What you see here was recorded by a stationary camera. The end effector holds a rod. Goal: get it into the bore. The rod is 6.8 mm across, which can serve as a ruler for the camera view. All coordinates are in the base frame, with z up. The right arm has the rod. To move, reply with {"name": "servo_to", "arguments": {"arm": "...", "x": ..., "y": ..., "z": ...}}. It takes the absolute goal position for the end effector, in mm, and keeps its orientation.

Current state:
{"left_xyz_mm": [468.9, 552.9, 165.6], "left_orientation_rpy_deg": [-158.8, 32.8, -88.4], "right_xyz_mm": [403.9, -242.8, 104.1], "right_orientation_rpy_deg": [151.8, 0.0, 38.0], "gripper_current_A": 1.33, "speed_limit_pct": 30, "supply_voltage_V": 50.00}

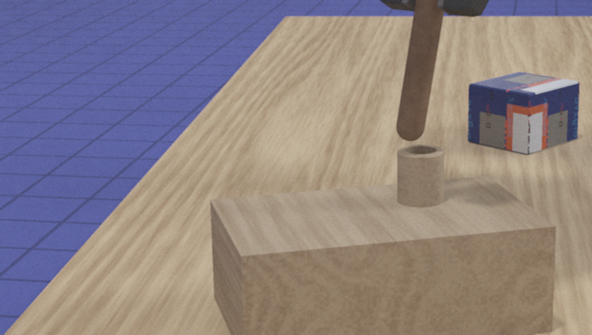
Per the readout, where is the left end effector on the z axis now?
165.6 mm
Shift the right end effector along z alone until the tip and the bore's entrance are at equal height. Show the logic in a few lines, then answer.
Now at [403.9, -242.8, 104.1]
Move by [0.0, 0.0, -3.0]
x: 403.9 + 0.0 = 403.9
y: -242.8 + 0.0 = -242.8
z: 104.1 - 3.0 = 101.1
Answer: {"name": "servo_to", "arguments": {"arm": "right", "x": 403.9, "y": -242.8, "z": 101.1}}
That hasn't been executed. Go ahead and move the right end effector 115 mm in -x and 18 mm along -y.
{"name": "servo_to", "arguments": {"arm": "right", "x": 288.9, "y": -260.8, "z": 104.1}}
